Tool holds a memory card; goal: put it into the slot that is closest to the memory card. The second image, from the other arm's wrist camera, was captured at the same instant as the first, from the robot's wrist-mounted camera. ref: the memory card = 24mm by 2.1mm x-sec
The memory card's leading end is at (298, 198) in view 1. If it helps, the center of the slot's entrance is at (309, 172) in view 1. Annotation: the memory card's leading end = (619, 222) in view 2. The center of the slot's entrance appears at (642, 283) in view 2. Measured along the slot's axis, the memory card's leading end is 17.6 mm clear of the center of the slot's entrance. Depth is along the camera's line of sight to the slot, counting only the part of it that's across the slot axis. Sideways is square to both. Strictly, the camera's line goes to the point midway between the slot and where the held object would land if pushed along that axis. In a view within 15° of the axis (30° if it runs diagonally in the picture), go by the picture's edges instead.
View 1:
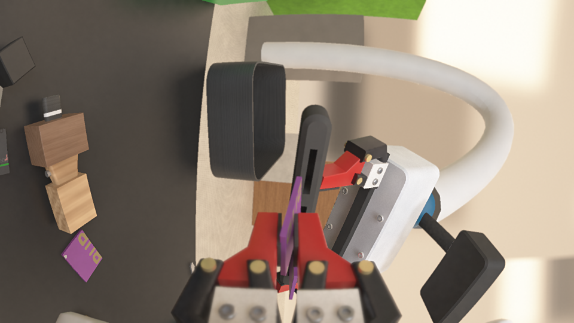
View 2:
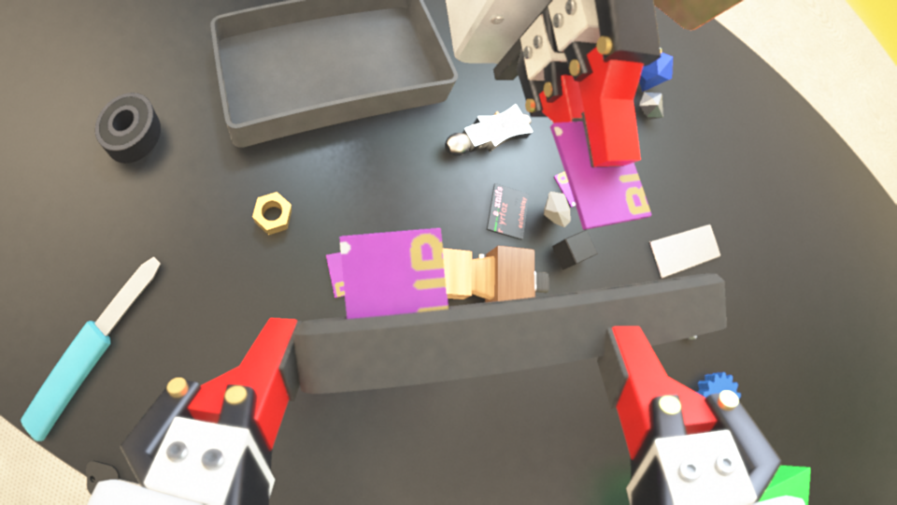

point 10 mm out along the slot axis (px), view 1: (311, 184)
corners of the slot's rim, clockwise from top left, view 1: (310, 148), (317, 149), (309, 194), (302, 193)
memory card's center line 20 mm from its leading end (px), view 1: (289, 232)
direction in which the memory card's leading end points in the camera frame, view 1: [0.20, -0.57, 0.80]
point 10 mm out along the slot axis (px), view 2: (639, 247)
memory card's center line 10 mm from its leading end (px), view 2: (608, 190)
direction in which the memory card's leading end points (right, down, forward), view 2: [0.23, 0.95, -0.19]
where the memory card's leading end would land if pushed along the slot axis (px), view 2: (625, 284)
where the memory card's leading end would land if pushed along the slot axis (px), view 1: (297, 176)
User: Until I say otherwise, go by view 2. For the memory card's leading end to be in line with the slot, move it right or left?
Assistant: right
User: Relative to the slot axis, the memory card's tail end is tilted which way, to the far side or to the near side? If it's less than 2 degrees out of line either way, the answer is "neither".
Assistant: far side
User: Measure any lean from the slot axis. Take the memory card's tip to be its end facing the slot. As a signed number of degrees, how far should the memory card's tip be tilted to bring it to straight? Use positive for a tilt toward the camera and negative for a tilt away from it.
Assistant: -5°
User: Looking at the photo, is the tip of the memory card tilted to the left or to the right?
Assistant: To the right.
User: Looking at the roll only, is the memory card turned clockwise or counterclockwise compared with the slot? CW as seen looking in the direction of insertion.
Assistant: counterclockwise
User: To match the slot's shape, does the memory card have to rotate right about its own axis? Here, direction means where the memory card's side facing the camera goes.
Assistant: no
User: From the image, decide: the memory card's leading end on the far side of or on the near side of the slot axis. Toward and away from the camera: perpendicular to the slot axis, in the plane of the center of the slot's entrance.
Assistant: far side
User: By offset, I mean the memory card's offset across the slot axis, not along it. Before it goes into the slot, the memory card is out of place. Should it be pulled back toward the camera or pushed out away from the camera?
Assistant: Pulled back
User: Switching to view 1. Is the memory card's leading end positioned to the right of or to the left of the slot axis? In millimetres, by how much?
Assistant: 5.8 mm left
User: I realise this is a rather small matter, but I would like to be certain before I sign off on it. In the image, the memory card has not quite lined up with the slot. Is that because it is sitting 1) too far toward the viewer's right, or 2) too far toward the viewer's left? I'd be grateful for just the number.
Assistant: 2
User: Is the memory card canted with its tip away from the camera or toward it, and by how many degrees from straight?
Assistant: Tip toward the camera, 5°
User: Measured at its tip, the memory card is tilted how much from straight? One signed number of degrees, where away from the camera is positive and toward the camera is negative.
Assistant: -5°
